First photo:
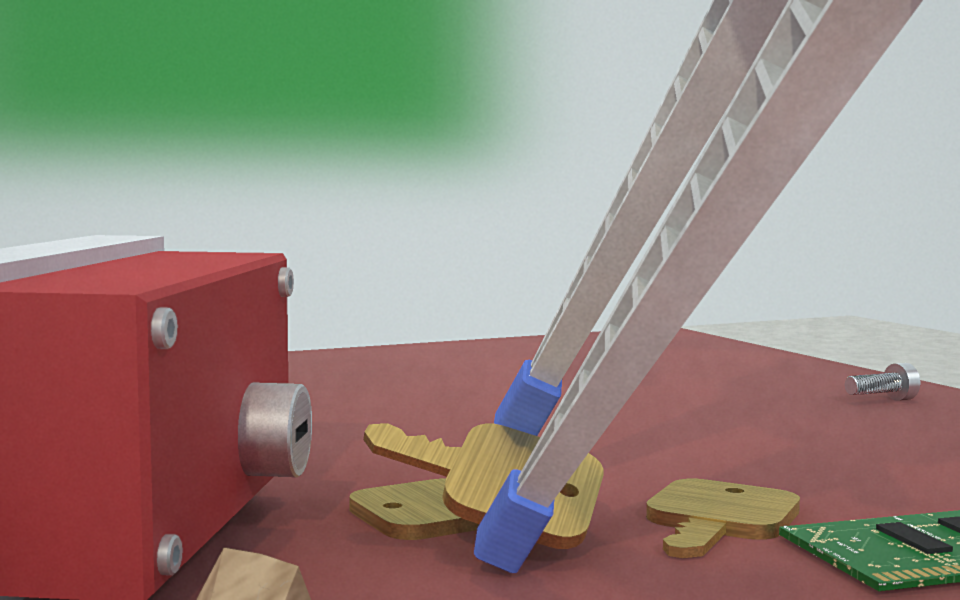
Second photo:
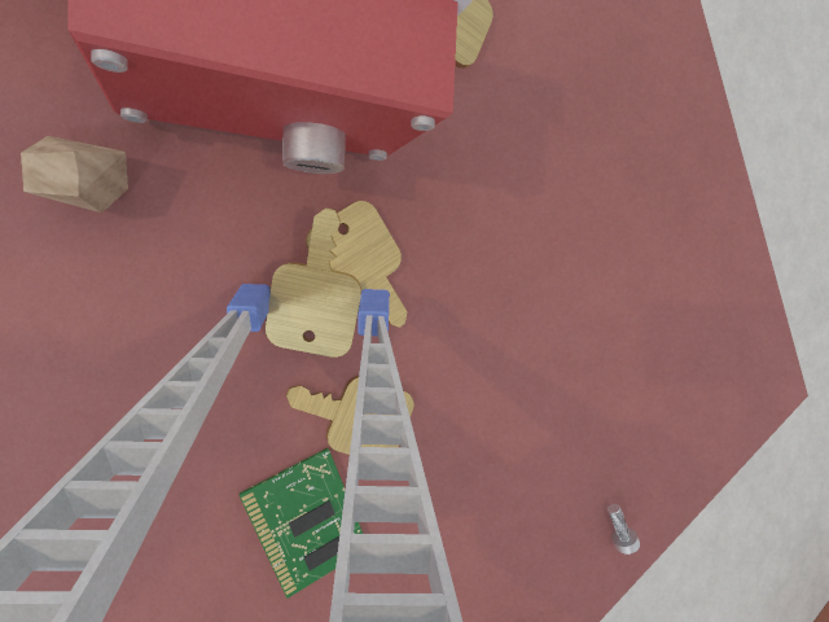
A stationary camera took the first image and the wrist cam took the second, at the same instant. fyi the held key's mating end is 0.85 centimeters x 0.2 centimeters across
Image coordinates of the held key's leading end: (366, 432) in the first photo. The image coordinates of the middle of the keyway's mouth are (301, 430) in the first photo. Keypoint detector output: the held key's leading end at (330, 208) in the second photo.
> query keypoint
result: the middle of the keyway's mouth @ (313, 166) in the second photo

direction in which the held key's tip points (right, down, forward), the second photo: [0.21, -0.94, -0.26]

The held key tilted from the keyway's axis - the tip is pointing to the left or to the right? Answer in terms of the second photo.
right
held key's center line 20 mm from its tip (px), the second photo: (319, 274)
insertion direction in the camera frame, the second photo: [0.04, -1.00, -0.06]

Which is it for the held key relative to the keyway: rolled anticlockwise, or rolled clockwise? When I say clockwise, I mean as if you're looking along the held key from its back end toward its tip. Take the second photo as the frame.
anticlockwise
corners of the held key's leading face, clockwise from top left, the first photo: (369, 424), (367, 432), (363, 439), (364, 431)
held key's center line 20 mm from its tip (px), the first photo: (465, 463)

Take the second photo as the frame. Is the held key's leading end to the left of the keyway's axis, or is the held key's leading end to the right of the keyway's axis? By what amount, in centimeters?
0.5 cm right

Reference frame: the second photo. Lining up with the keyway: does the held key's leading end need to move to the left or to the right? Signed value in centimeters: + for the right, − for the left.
-0.5
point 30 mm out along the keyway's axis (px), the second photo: (310, 271)
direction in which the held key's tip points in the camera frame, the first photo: [-0.95, -0.28, 0.14]
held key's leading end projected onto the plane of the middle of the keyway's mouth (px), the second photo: (332, 170)

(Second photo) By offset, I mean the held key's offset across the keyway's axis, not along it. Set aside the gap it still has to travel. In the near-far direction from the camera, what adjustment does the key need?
Move it nearer the camera.
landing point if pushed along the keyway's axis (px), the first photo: (308, 430)
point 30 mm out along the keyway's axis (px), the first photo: (460, 435)
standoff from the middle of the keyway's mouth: 1.1 cm

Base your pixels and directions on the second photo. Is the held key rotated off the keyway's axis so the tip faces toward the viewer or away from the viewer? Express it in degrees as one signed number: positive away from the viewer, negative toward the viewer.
-14
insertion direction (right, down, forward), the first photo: [-0.99, -0.02, 0.10]

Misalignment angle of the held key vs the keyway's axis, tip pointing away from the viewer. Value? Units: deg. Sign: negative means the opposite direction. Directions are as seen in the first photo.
1
